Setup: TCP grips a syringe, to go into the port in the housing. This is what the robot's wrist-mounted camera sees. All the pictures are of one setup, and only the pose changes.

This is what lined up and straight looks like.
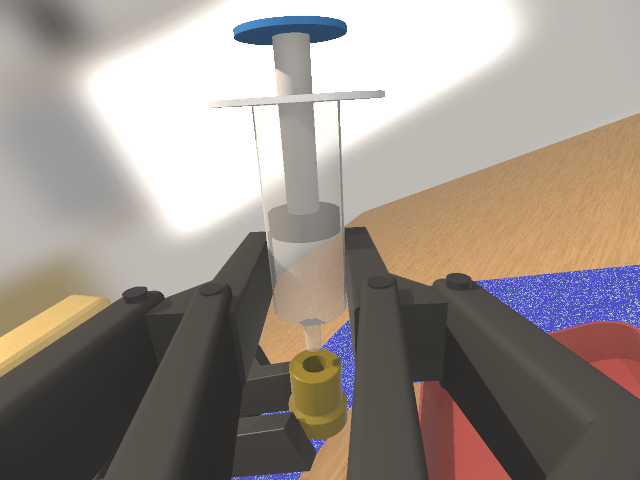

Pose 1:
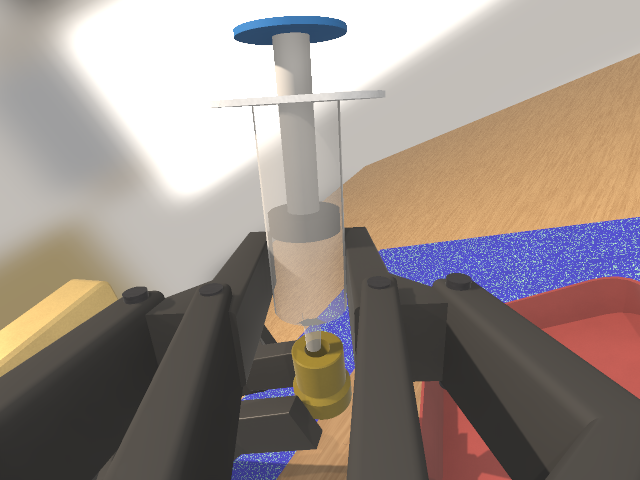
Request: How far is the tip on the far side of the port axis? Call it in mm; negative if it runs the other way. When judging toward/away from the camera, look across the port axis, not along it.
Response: -1
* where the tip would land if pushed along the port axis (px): (314, 350)
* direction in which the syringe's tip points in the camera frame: [0.06, 0.94, 0.34]

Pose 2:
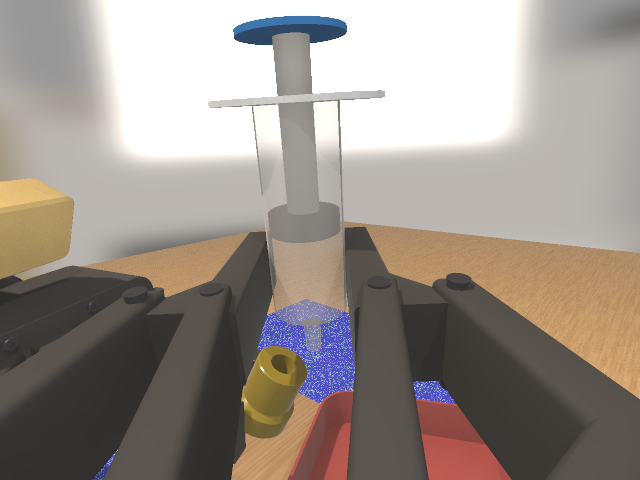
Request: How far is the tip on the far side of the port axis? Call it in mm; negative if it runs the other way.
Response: 4
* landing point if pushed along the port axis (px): (303, 366)
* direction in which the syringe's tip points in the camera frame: [0.06, 0.94, 0.34]

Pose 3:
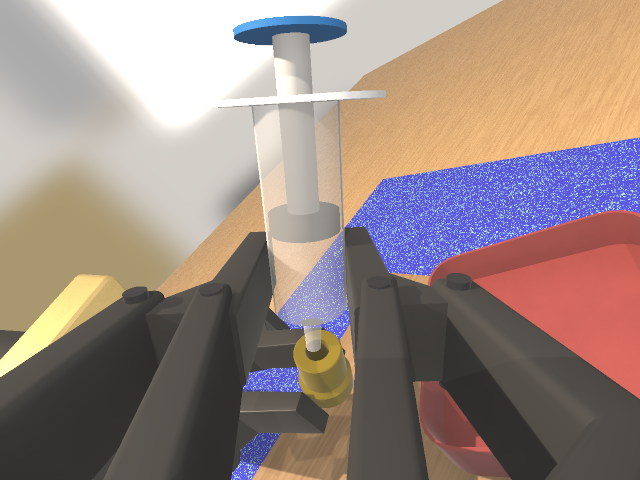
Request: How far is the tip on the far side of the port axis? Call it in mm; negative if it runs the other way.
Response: -4
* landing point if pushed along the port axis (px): (318, 360)
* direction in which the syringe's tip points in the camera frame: [0.06, 0.94, 0.34]

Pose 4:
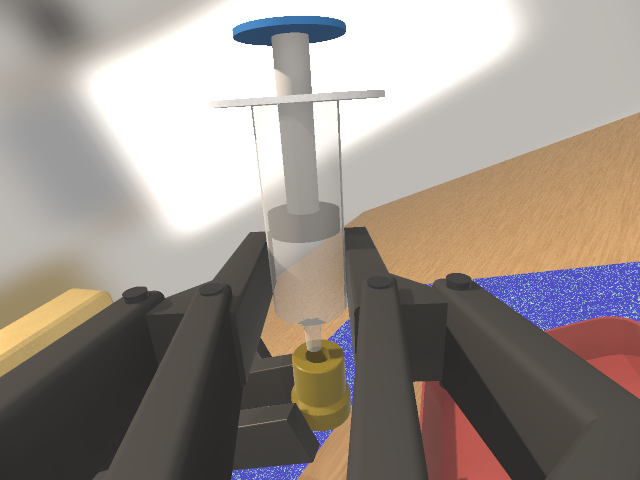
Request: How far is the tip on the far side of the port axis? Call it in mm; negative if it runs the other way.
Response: 0
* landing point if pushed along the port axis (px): (314, 354)
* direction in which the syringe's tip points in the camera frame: [0.06, 0.94, 0.34]

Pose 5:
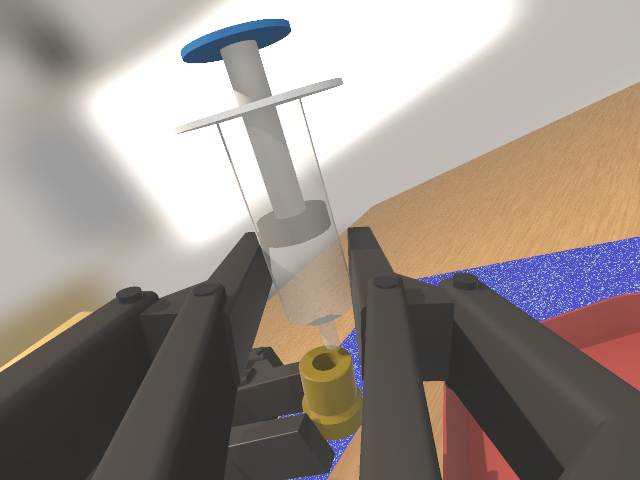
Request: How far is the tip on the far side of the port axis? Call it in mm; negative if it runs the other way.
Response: 4
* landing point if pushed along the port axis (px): (334, 352)
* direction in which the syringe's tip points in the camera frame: [0.27, 0.90, 0.34]

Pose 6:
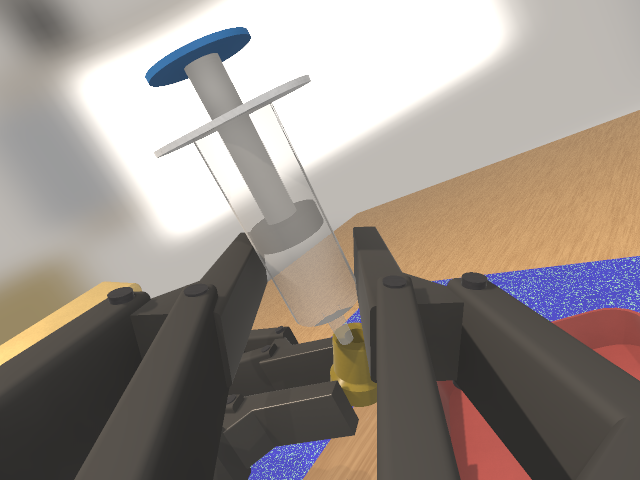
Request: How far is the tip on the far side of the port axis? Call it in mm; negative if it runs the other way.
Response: -9
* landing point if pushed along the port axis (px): (347, 351)
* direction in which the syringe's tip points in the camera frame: [0.42, 0.84, 0.34]

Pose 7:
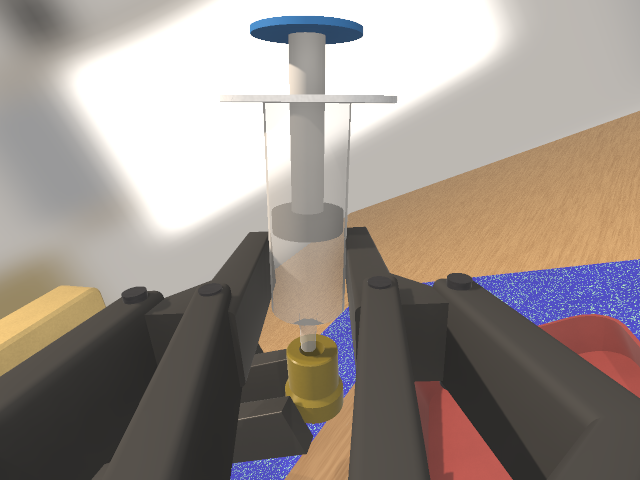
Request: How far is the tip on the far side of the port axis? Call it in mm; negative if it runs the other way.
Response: -3
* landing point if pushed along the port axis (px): (308, 353)
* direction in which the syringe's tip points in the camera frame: [-0.01, 0.94, 0.34]
